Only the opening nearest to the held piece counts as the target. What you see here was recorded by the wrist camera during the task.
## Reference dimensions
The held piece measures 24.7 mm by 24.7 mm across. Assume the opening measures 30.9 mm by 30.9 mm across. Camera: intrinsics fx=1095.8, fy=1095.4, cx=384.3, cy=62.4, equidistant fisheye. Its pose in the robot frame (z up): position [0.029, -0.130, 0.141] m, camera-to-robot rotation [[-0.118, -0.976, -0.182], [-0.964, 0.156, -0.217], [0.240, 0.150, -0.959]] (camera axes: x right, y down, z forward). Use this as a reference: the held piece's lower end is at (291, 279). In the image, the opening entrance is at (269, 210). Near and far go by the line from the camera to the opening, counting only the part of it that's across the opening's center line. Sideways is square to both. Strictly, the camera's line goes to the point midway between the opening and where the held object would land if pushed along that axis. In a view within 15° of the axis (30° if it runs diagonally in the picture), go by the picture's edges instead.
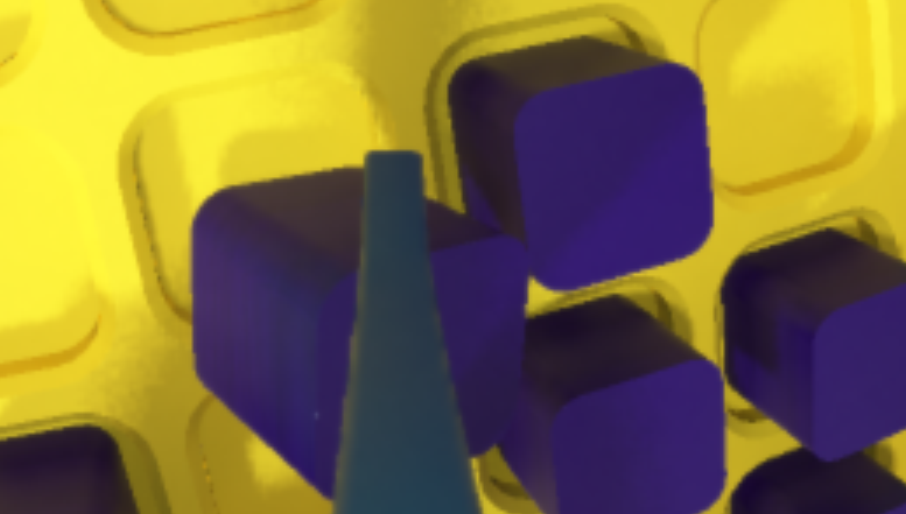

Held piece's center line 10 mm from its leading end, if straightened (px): (306, 312)
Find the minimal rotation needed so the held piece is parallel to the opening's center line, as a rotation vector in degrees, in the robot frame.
[-21, 7, 0]
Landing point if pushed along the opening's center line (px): (271, 238)
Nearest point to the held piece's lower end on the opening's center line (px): (288, 248)
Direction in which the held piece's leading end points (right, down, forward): [-0.58, -0.19, 0.79]
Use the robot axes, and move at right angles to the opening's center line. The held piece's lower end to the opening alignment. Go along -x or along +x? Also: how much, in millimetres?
+x, 4 mm
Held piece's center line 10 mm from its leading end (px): (339, 312)
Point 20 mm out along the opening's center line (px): (295, 262)
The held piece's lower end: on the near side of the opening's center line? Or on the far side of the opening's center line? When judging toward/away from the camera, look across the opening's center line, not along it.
Far side
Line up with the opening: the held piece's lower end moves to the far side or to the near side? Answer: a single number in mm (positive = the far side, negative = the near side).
-3
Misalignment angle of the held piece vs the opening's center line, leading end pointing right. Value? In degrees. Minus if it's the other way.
-17.8
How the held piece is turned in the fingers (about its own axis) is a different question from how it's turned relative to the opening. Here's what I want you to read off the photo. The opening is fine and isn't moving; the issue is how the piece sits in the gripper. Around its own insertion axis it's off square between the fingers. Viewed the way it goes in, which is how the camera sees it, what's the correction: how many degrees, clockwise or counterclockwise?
5.7 degrees counterclockwise
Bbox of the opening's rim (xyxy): [120, 65, 407, 349]
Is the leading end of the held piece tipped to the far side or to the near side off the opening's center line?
Near side
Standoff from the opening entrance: 15 mm
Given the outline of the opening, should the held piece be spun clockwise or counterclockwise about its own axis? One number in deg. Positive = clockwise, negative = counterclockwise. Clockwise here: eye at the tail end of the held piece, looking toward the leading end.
-9.8
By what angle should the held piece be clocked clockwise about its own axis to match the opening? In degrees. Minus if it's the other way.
-9.8
